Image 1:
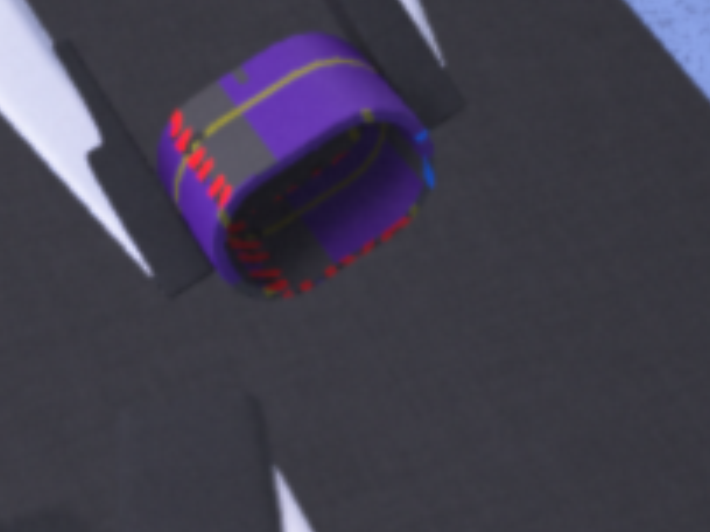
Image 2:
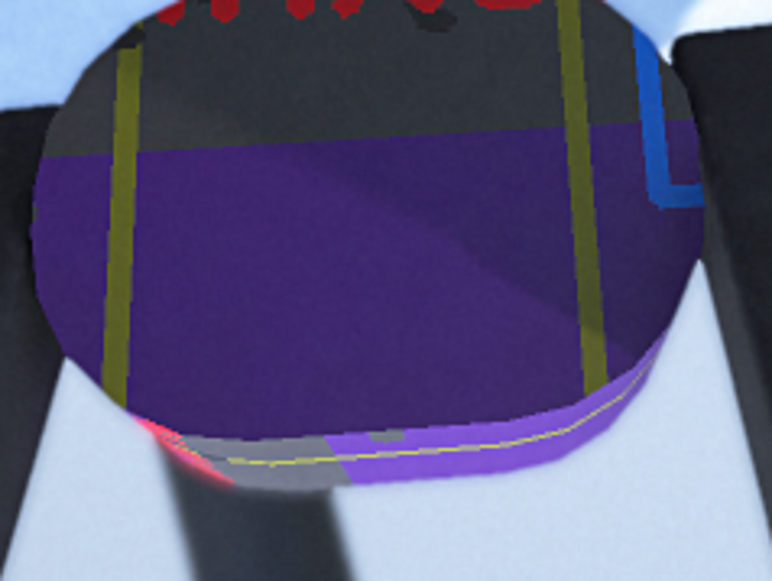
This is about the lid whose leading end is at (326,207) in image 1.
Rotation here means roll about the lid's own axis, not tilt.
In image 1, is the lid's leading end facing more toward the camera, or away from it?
toward
